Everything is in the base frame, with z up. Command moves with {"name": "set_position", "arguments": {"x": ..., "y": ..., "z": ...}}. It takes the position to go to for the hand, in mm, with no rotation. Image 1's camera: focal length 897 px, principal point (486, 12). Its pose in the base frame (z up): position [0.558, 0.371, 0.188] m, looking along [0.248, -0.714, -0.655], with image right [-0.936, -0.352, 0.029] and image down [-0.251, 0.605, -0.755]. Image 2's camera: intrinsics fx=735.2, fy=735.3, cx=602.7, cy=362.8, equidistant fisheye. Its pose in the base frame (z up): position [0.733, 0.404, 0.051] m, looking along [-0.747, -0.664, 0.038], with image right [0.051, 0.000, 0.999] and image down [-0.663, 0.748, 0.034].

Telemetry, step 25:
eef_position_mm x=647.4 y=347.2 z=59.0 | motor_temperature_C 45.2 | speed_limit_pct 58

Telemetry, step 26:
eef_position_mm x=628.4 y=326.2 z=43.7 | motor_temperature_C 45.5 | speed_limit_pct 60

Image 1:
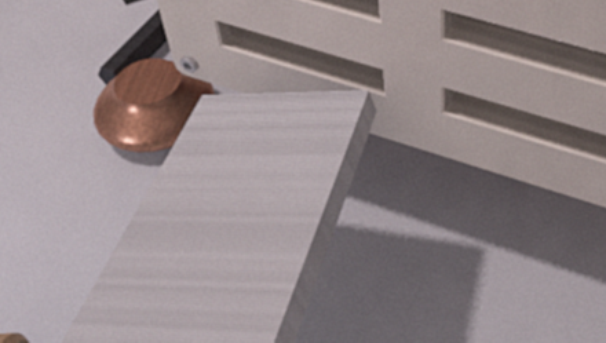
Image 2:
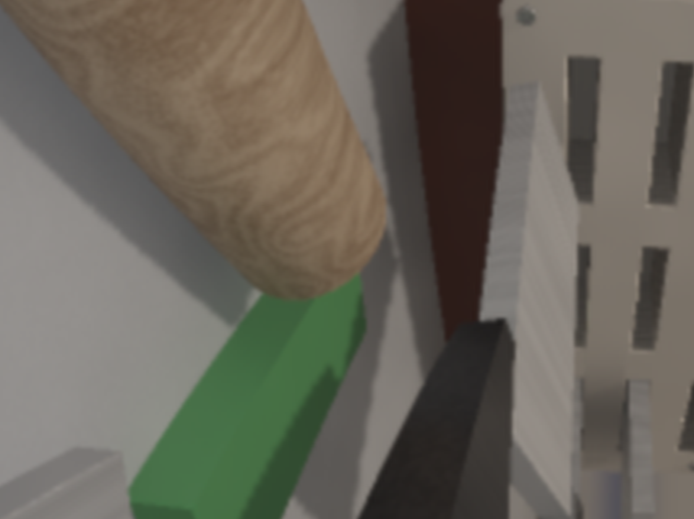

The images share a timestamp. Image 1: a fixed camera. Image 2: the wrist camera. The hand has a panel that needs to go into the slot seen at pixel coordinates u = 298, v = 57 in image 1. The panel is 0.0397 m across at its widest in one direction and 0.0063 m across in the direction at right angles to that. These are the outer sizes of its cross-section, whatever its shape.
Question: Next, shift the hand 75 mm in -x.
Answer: {"name": "set_position", "arguments": {"x": 553.4, "y": 326.2, "z": 43.7}}
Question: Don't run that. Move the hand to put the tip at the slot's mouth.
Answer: {"name": "set_position", "arguments": {"x": 628.6, "y": 319.7, "z": 51.3}}
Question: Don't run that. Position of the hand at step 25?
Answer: x=647.4 y=347.2 z=59.0
